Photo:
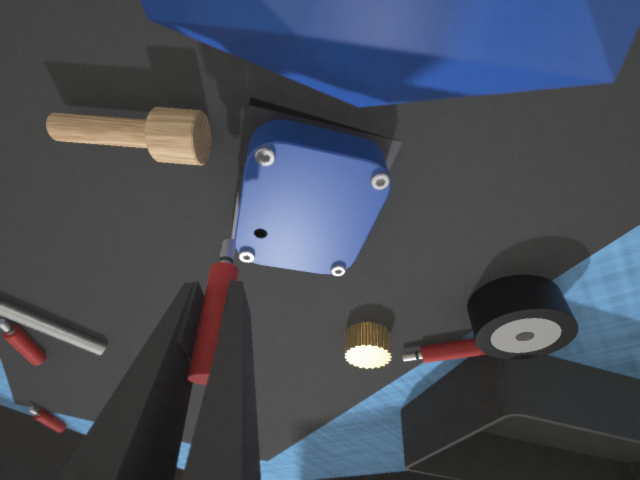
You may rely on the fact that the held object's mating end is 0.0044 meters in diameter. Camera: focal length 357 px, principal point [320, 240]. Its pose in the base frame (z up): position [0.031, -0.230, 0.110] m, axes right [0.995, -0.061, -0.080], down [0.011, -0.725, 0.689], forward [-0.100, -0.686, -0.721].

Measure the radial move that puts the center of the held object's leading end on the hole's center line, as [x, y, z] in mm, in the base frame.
[10.1, -1.7, -1.1]
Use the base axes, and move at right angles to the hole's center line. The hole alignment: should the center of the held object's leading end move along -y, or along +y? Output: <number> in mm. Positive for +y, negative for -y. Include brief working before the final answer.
Move right ≈ 10.1 mm, along [0.94, -0.32, -0.11]
Move farther from the camera ≈ -1.6 mm, along [-0.32, -0.95, 0.00]
y: 10.1 × -0.32 + -1.6 × -0.95 = -1.7 mm
Answer: -1.7
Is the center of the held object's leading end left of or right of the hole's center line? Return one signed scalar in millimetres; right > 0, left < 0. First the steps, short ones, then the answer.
Tip at [229, 242], hole at [260, 233]
Gap along the axis ≈ 5.4 mm
Pushed straight in, it lands at [231, 231]
Its miss has a component of 28.9 px left
Scale that way ≈ 2.85 px/mm
Offset = 28.9 / 2.85 = 10.1 mm
Answer: -10.1
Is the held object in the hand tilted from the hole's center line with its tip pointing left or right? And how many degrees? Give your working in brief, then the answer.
Tip at [229, 242]
30 mm back along its center line: [215, 323]
If it were straight, that would be at [213, 317]
The difference has a component of 2.7 px right
At about 3.55 px/mm, that's 2.7 / 3.55 = 0.8 mm
Its tail end leans asin(0.8 / 30) = 2° that way, so its tip points left
Answer: left, 2°
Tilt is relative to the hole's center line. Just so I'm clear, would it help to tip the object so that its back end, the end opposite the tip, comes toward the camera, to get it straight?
Yes
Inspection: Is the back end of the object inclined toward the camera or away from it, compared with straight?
The back end is inclined 6° away from the camera.
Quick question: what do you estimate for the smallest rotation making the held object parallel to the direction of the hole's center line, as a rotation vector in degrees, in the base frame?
[-6, 0, 1]
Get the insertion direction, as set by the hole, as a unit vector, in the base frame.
[-0.10, 0.03, -0.99]
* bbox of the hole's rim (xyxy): [253, 228, 267, 238]
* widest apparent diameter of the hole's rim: 14 px
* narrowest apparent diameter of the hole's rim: 10 px
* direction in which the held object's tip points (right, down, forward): [-0.02, -0.78, 0.62]
